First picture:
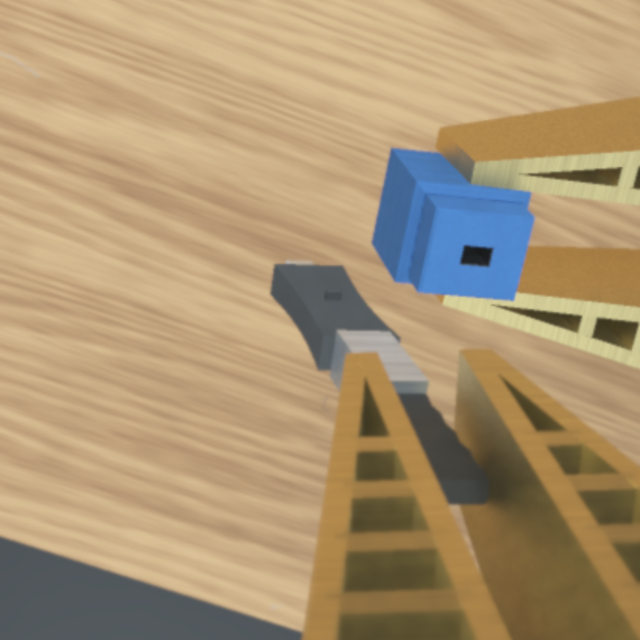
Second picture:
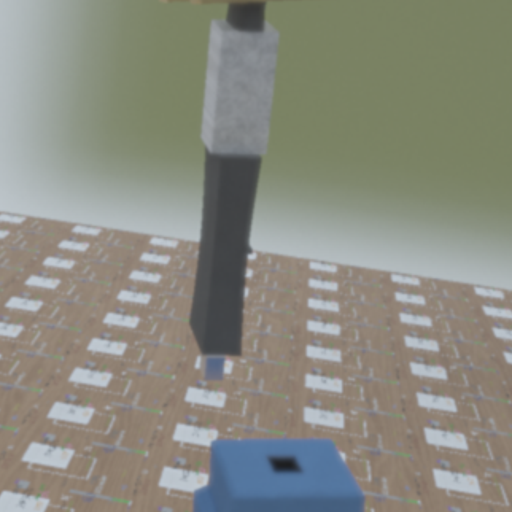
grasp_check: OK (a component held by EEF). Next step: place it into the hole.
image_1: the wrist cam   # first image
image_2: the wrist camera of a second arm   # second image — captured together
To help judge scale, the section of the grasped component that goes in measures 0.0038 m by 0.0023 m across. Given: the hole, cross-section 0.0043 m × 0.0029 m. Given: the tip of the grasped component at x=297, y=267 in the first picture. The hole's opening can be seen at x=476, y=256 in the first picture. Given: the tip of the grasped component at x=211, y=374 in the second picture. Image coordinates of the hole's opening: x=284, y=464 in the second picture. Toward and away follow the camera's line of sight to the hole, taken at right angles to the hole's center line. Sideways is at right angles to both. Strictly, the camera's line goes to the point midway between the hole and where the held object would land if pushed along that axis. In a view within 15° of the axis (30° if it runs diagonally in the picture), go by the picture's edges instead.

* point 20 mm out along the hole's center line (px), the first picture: x=521, y=314
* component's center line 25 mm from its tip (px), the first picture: x=349, y=339
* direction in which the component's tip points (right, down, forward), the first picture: [-0.17, -0.34, 0.93]
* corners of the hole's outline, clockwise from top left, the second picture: x=267, y=456, x=293, y=456, x=302, y=472, x=275, y=472
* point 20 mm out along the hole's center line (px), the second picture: x=294, y=285
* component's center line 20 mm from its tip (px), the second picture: x=225, y=222
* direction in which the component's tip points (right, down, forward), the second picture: [-0.03, 0.92, 0.38]
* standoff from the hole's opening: 0.8 mm
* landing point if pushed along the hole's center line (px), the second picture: x=210, y=380
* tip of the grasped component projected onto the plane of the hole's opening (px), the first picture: x=296, y=265

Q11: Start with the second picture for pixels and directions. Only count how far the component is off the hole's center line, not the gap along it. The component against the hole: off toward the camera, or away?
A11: away

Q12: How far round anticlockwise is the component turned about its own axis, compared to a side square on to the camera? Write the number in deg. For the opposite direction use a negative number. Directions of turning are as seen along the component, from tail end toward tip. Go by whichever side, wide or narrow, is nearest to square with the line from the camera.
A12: 12

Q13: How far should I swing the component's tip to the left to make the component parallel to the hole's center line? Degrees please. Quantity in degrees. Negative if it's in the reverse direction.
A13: -3

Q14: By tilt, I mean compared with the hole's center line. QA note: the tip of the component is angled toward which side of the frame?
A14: Left

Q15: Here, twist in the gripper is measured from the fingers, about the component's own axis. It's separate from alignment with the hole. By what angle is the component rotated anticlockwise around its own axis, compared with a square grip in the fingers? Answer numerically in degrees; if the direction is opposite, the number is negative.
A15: -7

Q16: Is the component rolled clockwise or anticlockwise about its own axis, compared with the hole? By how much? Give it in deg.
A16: 2° anticlockwise

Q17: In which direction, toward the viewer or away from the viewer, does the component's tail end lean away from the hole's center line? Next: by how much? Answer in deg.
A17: 4° toward

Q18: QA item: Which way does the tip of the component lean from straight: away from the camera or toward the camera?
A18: The tip leans 4° away from the camera.
